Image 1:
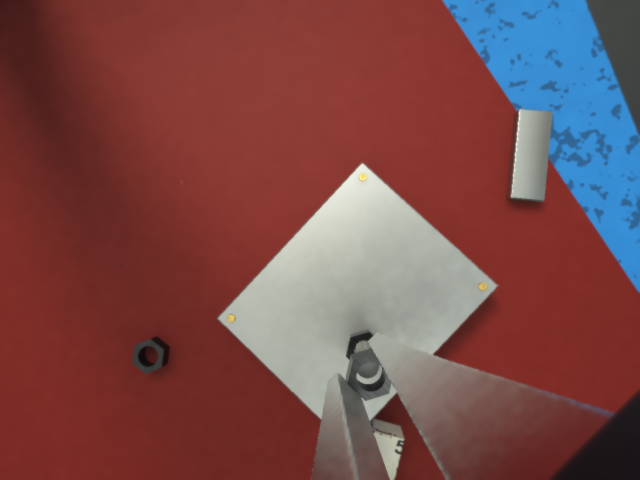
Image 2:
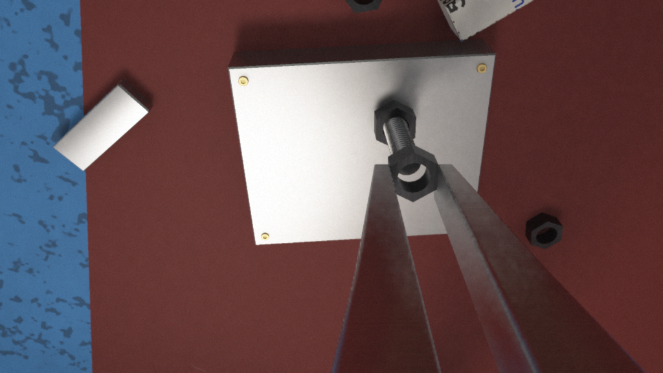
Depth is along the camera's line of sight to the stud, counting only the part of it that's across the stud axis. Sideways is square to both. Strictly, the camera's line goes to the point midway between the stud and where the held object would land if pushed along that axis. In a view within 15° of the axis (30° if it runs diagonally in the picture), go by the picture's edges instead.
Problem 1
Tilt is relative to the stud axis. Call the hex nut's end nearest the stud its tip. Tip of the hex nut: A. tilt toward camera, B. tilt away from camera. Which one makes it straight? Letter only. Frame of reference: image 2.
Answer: A
